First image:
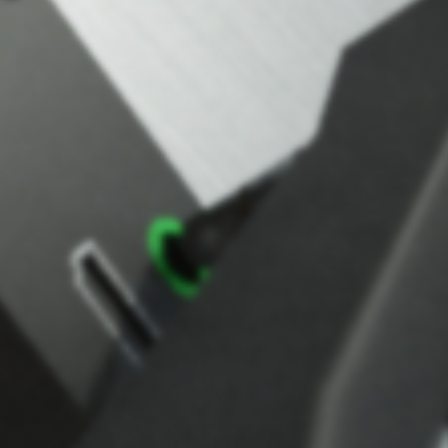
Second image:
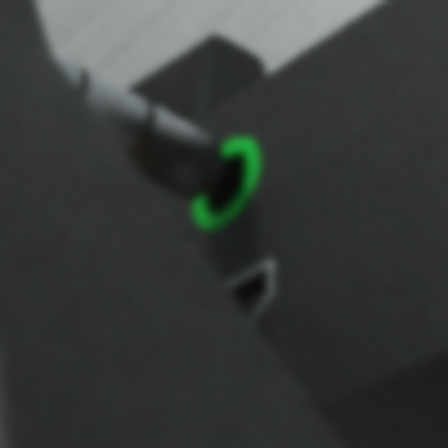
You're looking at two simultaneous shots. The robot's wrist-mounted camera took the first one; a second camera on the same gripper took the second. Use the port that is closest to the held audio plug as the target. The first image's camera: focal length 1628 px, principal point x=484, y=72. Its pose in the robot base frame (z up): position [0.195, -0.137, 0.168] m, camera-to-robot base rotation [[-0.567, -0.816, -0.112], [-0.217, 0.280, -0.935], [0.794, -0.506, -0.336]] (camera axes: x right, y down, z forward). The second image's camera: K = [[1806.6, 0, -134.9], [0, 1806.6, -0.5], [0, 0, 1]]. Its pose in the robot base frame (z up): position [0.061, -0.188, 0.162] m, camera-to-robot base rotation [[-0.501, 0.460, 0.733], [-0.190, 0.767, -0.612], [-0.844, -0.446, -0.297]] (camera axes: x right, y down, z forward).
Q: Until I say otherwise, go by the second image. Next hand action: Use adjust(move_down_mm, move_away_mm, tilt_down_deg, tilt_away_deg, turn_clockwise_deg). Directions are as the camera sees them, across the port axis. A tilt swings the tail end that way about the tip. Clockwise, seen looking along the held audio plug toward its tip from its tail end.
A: adjust(0.0, 0.0, 0, 0, 0)
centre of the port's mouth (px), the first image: x=181, y=258
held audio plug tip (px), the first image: x=193, y=250
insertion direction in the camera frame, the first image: [-0.79, 0.51, 0.34]
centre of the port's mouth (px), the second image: x=226, y=182
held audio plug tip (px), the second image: x=210, y=174
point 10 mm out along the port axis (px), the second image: x=141, y=138
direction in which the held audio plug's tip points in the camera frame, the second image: [0.84, 0.45, 0.30]
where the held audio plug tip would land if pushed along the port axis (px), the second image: x=226, y=183
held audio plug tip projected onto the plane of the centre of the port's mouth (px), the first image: x=180, y=258
